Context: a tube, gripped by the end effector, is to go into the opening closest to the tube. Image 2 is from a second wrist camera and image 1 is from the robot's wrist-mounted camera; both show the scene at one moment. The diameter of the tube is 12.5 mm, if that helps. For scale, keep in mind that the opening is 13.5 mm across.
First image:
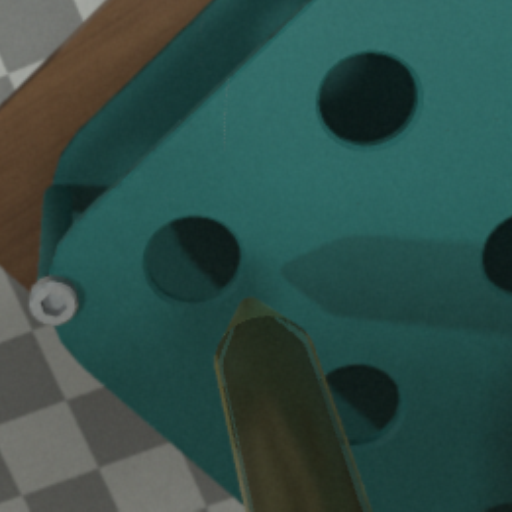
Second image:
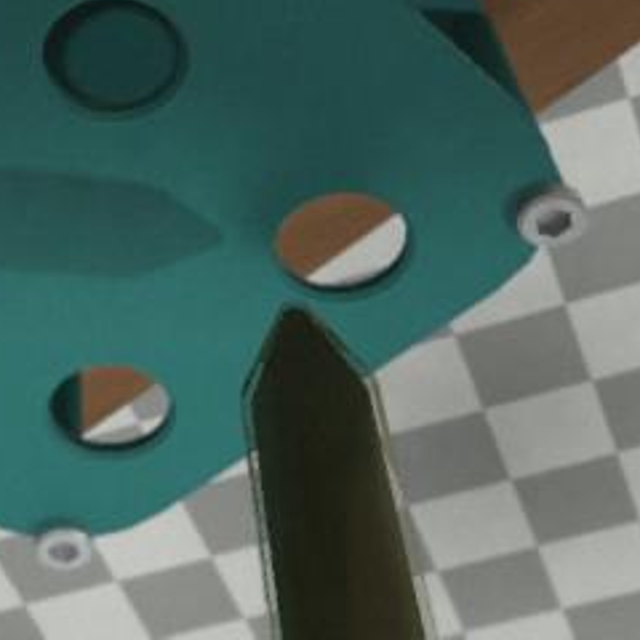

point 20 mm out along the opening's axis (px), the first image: (210, 343)
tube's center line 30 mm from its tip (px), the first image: (295, 469)
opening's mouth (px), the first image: (194, 262)
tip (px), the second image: (294, 312)
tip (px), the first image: (250, 307)
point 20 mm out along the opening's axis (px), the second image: (379, 400)
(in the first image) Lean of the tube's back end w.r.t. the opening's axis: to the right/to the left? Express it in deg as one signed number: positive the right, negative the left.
0
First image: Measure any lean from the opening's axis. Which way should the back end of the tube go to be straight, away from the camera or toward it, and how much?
Toward the camera, 3 degrees.
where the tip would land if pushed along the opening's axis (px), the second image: (280, 240)
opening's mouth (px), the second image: (343, 248)
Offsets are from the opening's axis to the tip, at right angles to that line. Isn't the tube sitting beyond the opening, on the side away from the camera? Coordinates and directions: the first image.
Yes
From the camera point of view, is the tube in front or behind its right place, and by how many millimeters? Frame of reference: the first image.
Behind, 2.5 mm
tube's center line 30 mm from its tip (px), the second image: (341, 575)
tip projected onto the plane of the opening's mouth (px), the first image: (239, 268)
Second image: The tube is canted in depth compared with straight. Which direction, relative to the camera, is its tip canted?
Away from the camera
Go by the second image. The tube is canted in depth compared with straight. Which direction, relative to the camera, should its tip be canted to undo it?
Toward the camera
